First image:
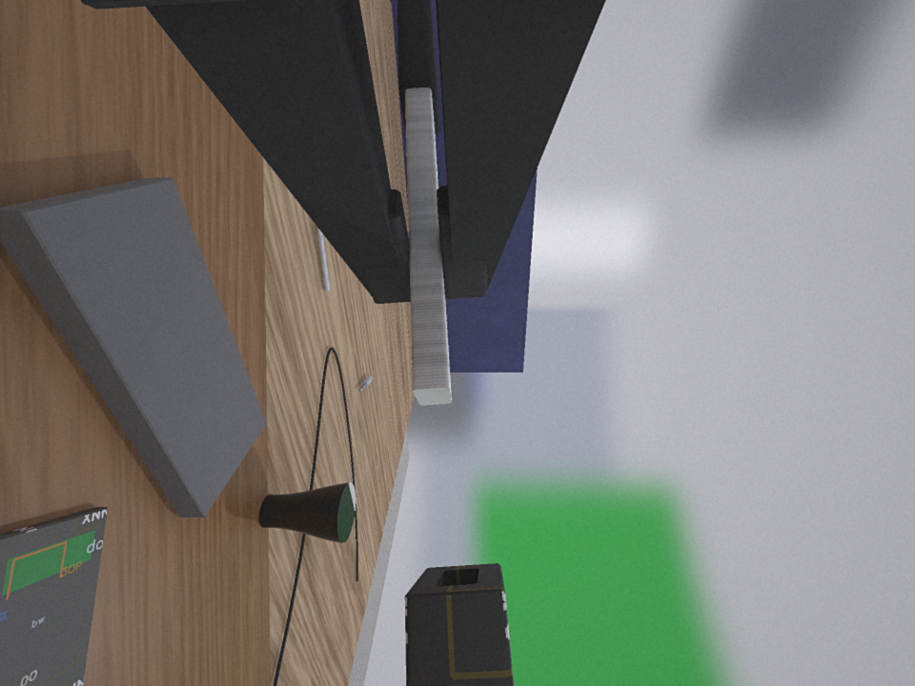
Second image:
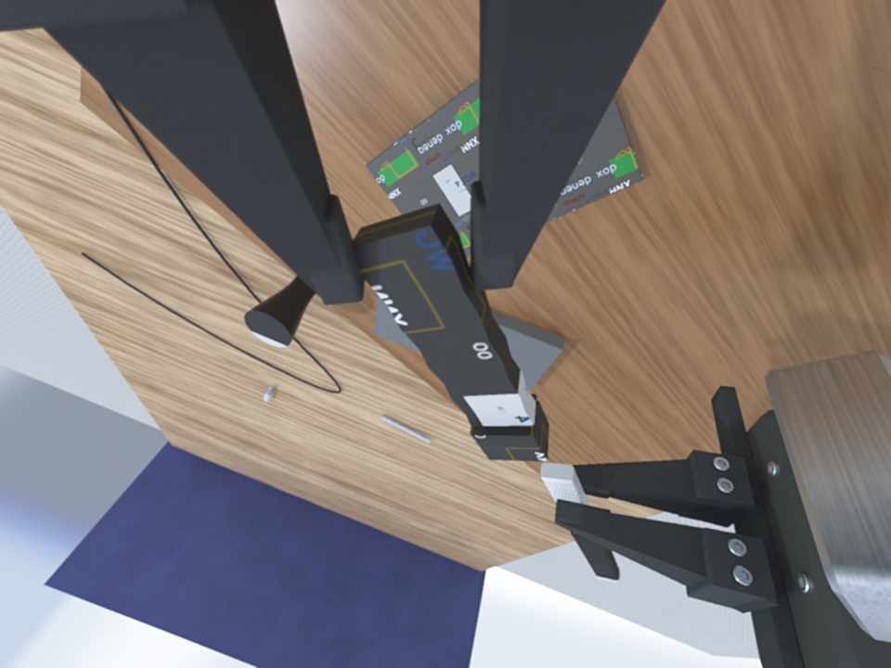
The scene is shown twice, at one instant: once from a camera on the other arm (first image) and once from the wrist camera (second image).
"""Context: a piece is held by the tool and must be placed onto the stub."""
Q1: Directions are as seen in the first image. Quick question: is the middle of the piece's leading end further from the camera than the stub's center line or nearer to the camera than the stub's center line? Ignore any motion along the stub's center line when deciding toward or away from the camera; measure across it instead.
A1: Further
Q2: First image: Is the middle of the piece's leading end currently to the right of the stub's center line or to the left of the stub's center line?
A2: Right
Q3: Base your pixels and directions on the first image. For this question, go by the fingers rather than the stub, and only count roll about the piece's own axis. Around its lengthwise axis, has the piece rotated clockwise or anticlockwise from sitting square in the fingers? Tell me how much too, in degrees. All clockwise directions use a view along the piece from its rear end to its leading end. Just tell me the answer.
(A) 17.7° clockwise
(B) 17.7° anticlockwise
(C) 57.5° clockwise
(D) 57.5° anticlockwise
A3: A
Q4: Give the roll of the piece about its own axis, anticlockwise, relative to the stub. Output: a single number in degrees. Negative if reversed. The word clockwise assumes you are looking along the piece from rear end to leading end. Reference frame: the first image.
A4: 3.4
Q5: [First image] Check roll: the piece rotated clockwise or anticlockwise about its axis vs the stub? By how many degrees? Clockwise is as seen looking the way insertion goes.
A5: Anticlockwise, 3.4°
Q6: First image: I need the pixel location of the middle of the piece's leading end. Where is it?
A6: (459, 576)
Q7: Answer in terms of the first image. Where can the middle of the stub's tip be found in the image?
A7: (433, 397)
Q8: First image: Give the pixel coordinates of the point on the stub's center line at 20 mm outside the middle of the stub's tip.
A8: (439, 529)
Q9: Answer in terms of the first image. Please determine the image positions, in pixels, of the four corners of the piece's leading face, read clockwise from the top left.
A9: (425, 567), (500, 562), (504, 588), (403, 595)
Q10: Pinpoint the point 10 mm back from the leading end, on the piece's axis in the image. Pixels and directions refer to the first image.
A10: (463, 654)
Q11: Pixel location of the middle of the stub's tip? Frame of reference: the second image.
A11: (556, 471)
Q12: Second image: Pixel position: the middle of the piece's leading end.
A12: (518, 441)
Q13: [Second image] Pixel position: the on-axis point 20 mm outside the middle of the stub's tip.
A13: (544, 446)
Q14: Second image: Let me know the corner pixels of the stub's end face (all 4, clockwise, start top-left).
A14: (541, 462), (573, 465), (572, 480), (540, 477)
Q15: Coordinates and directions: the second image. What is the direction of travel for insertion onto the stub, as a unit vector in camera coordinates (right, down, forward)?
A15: [0.40, 0.65, 0.64]
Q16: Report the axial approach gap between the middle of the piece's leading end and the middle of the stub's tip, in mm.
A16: 27.3 mm
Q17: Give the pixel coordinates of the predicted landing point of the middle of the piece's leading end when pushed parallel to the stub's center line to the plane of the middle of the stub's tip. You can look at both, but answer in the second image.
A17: (538, 475)
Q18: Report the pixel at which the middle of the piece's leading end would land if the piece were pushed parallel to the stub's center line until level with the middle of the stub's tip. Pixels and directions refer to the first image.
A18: (448, 404)
